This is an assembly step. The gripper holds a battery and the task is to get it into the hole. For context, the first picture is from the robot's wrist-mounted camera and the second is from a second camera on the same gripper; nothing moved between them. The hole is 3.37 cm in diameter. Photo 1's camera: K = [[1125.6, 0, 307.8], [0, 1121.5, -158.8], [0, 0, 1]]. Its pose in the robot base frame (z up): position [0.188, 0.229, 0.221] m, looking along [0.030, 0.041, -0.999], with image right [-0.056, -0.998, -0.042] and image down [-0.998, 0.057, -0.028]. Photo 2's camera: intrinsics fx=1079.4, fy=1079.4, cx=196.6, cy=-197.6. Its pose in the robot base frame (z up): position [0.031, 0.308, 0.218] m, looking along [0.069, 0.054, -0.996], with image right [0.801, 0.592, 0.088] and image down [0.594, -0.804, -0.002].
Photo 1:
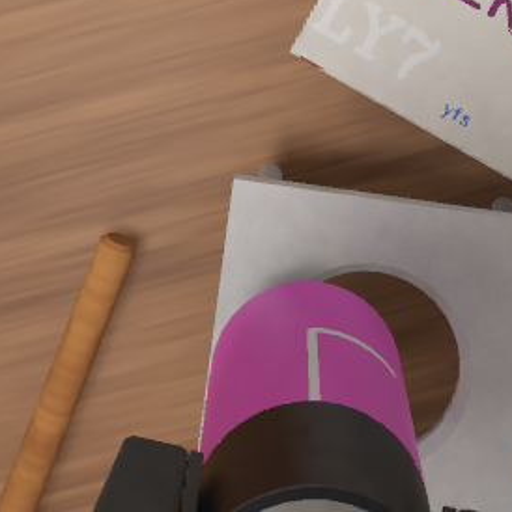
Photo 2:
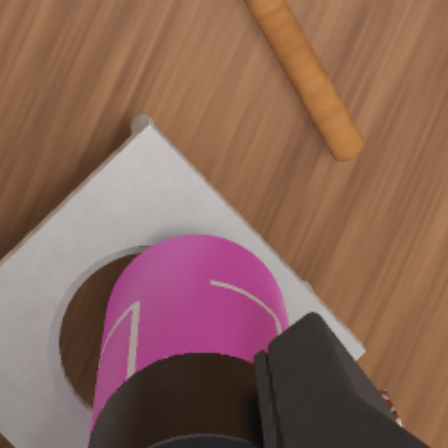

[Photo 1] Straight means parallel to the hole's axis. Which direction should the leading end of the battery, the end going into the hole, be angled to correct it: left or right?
right

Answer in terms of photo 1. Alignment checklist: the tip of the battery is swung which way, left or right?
left

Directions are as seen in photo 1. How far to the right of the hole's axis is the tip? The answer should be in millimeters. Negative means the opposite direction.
-10.8

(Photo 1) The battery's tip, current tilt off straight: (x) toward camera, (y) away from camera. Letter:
x

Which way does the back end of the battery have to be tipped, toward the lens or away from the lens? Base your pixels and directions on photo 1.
Toward the lens

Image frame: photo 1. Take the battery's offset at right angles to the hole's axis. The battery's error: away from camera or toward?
Toward the camera.

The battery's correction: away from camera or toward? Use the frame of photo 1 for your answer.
Away from the camera.

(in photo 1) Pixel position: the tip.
(305, 373)

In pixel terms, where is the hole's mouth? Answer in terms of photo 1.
(366, 368)

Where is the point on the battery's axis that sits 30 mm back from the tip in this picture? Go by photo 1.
(308, 472)

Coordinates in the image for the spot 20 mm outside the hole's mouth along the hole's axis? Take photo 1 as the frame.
(367, 423)

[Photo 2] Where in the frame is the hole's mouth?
(149, 345)

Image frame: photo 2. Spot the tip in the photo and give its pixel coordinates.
(196, 323)

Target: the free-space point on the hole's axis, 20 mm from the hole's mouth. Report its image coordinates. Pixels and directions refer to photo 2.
(154, 404)

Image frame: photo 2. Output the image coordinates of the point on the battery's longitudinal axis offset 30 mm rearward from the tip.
(199, 420)

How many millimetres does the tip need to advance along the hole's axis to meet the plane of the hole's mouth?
6.7 mm

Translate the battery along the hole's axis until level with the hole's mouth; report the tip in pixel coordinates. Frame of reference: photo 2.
(193, 306)

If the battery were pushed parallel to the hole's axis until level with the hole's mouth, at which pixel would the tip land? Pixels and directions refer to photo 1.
(307, 356)

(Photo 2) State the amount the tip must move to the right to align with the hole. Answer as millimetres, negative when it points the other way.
-9.1

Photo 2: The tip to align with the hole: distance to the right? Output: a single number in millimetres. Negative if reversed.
-9.1
